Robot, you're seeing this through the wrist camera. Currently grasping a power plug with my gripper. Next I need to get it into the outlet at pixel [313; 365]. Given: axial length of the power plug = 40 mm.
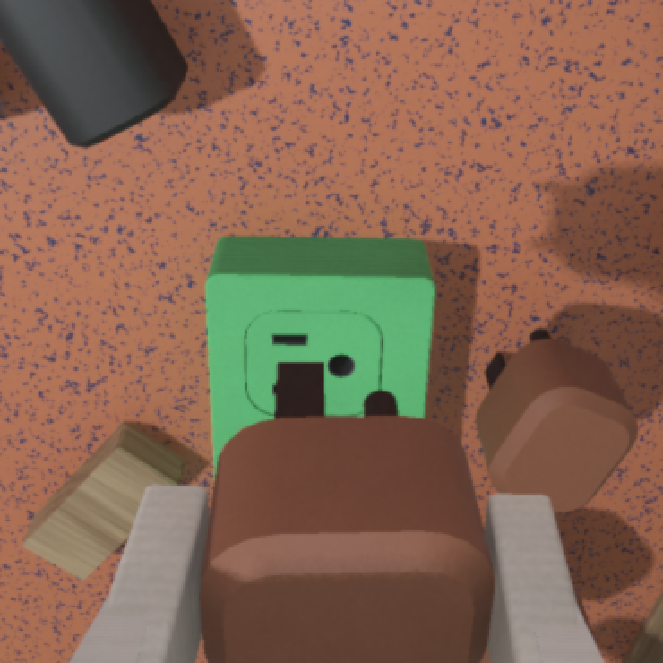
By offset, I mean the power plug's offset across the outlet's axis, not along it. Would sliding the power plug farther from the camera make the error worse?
No
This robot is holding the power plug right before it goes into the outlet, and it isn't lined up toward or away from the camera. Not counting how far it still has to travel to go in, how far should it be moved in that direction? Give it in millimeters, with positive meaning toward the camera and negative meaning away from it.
-31.8 mm
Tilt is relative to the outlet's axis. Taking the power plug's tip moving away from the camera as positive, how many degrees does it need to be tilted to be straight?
2°
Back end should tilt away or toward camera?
toward
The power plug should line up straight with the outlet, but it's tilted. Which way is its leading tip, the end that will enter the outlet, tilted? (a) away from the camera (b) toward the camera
b
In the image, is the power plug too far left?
No
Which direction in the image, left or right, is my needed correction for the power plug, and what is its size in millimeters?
Left, 4.1 mm
